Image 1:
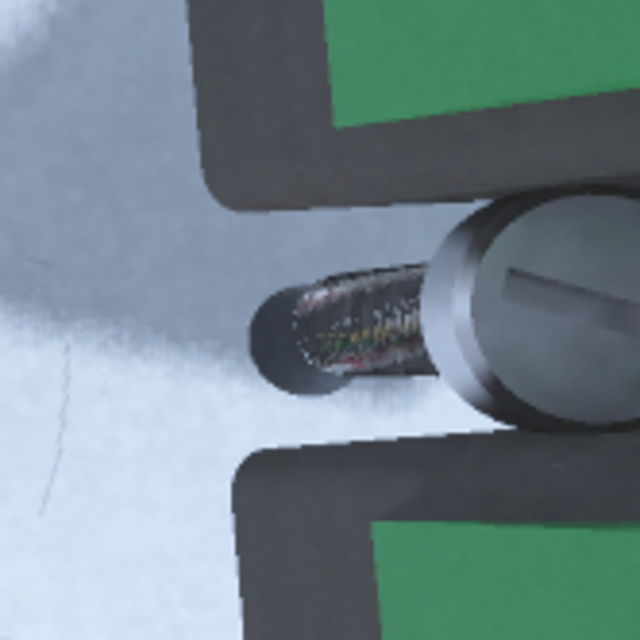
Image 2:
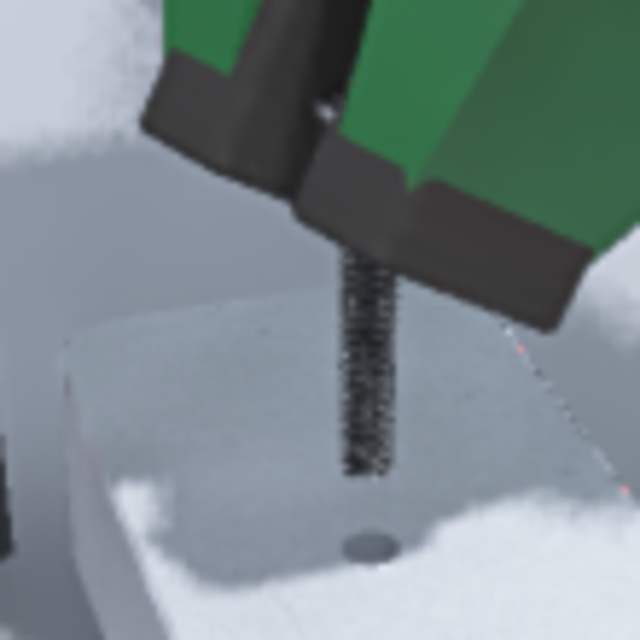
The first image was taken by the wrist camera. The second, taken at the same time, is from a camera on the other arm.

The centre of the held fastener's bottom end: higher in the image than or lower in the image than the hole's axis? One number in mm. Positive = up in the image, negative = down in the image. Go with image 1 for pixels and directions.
1

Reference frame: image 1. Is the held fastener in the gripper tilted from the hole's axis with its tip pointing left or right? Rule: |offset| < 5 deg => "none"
none

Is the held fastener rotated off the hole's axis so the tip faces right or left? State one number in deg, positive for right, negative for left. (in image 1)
-1

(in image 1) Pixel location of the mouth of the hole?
[308, 340]

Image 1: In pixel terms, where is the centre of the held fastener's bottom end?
[347, 325]

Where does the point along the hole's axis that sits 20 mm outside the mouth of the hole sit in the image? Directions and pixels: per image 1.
[452, 334]

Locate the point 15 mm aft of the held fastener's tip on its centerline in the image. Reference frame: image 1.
[470, 317]

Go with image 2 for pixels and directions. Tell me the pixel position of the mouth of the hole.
[370, 548]

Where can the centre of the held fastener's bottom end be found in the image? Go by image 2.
[366, 469]

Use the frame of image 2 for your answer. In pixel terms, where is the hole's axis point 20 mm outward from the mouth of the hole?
[370, 293]

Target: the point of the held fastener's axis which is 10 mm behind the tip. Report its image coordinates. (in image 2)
[367, 339]

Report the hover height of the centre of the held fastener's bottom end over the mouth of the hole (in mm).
6

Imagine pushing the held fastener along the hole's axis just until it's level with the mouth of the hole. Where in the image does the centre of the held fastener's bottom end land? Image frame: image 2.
[366, 545]

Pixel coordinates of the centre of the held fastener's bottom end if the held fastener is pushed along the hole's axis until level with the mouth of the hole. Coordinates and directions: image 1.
[307, 327]
